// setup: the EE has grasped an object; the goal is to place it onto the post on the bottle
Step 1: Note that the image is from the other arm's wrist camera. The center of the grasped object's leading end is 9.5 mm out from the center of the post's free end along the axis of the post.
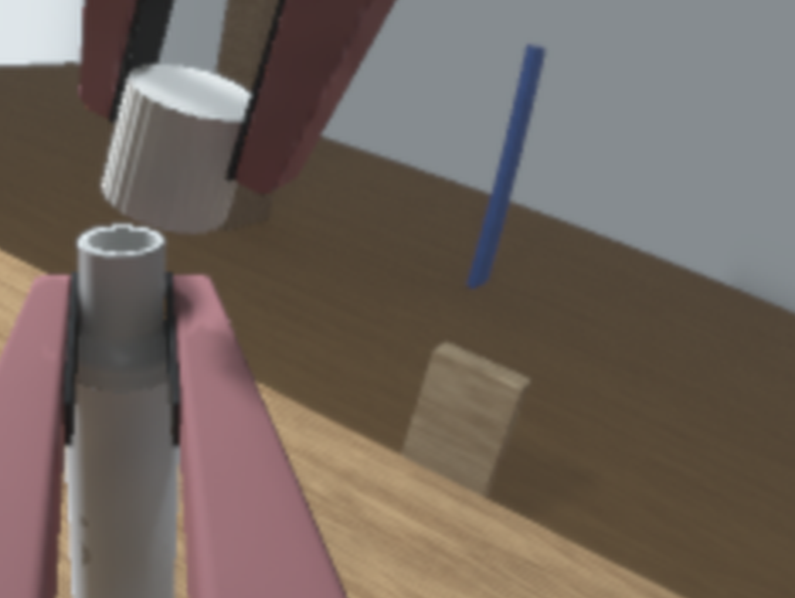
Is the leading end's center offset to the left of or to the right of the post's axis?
Right
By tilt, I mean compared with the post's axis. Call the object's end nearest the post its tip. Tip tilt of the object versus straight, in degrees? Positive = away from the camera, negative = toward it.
+10°
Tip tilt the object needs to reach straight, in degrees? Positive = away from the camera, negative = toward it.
-10°
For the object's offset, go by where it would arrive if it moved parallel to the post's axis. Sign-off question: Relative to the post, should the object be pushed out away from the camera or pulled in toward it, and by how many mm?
Out away from the camera, 7.3 mm
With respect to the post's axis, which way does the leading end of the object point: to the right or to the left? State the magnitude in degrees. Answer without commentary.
Left, 13 deg
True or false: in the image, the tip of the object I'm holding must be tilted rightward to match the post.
True
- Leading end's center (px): (165, 199)
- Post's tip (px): (121, 239)
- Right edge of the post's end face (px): (164, 240)
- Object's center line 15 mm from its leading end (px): (188, 113)
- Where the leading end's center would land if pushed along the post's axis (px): (164, 255)
